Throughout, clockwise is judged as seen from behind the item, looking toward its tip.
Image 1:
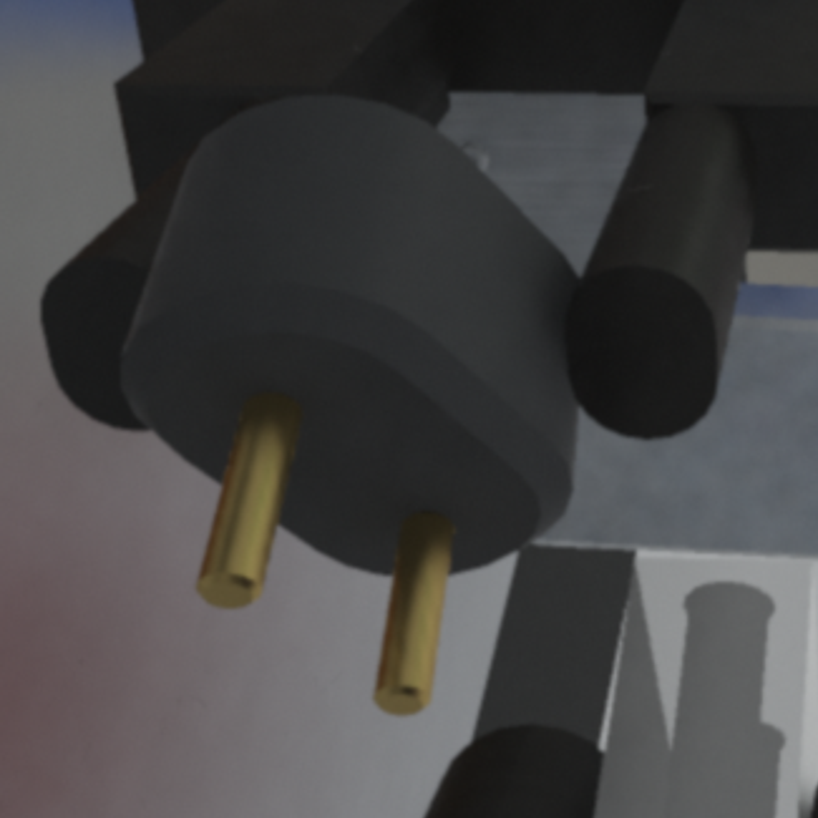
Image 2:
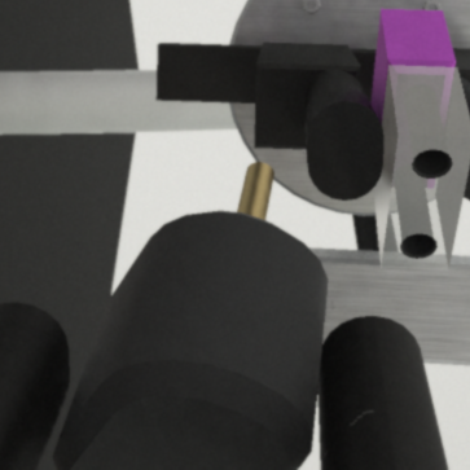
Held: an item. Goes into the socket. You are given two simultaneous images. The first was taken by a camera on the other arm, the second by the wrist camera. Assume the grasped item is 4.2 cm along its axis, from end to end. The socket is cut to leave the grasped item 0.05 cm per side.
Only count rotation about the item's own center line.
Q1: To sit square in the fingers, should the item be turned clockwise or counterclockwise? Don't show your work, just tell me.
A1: Counterclockwise

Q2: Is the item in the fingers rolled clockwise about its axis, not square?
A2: Yes
